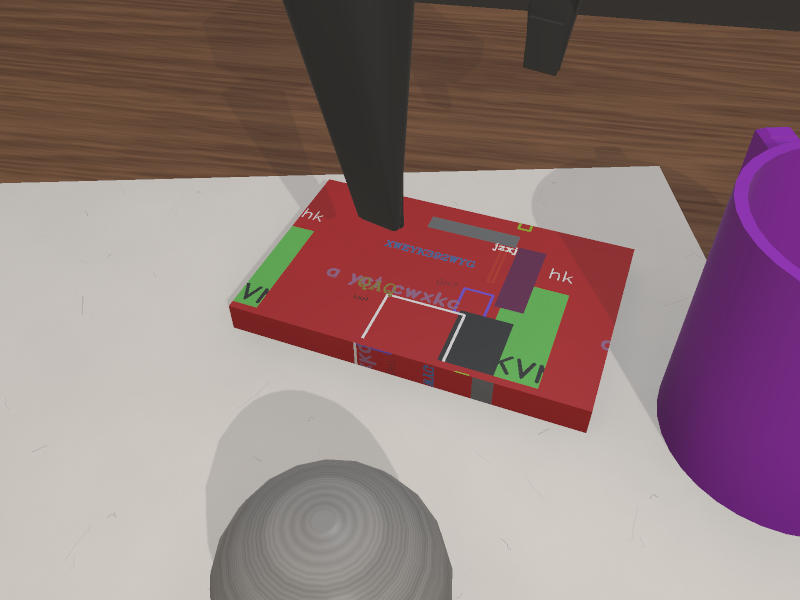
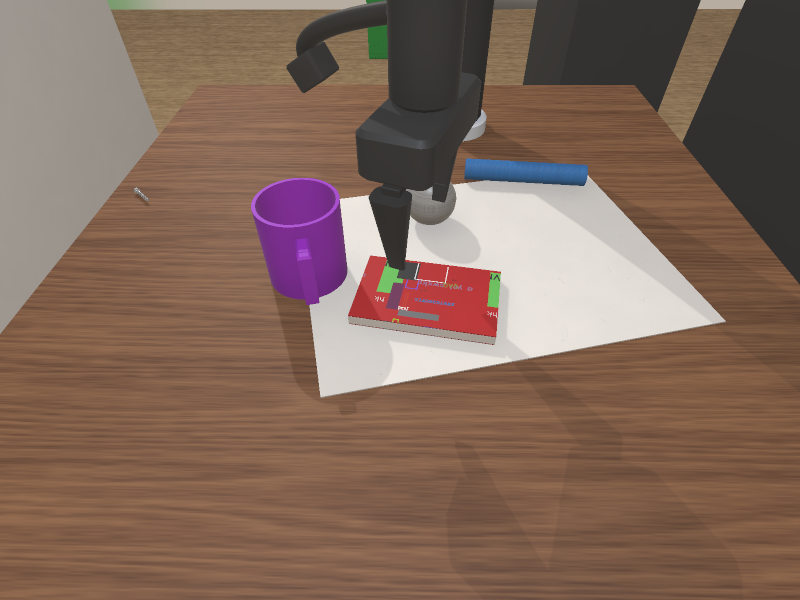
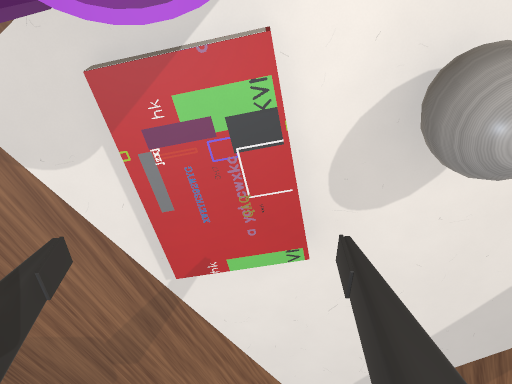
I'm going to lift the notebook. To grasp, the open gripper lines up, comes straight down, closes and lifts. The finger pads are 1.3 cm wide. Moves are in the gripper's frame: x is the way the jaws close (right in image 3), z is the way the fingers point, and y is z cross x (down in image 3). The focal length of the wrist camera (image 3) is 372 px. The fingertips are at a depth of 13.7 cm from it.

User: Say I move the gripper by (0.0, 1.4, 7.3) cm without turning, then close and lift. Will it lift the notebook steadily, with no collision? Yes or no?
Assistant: Yes

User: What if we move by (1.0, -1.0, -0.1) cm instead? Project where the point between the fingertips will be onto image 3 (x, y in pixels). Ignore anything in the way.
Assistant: (228, 228)

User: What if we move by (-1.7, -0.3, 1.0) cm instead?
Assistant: (160, 225)

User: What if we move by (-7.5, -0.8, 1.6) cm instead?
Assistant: (16, 205)

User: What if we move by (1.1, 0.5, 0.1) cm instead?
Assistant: (233, 257)
